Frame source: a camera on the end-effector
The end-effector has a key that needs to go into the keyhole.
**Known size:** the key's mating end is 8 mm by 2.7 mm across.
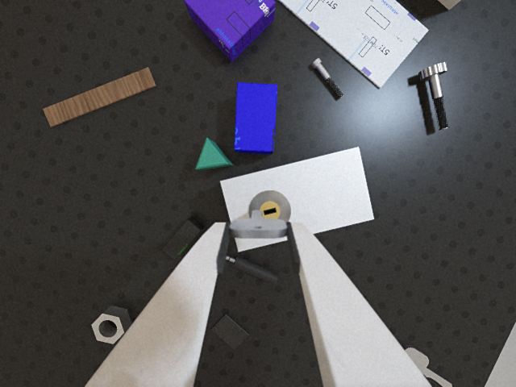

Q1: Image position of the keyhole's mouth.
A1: [269, 211]
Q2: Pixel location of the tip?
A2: [258, 211]
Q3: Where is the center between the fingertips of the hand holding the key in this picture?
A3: [258, 227]
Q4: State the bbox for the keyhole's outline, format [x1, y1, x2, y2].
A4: [263, 207, 276, 215]
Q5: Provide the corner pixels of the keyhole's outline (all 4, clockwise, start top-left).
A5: [263, 210], [275, 207], [276, 212], [264, 215]
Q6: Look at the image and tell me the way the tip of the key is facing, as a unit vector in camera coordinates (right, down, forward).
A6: [0.00, -0.08, 1.00]
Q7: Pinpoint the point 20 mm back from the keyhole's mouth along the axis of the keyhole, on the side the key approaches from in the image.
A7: [271, 216]
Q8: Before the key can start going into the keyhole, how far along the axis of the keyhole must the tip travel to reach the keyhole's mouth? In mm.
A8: Hard to tell from nearly end-on: about 0 to 11 mm. A look from the side would settle it.
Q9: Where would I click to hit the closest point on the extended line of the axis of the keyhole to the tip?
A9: [269, 211]
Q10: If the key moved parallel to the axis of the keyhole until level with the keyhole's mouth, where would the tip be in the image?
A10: [258, 211]
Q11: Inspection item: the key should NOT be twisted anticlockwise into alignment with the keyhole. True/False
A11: False
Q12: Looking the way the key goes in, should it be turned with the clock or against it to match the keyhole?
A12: Against it
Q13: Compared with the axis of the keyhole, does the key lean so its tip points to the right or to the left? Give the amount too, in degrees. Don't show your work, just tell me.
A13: 0 degrees
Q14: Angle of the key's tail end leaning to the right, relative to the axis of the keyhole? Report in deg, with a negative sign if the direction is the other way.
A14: 0
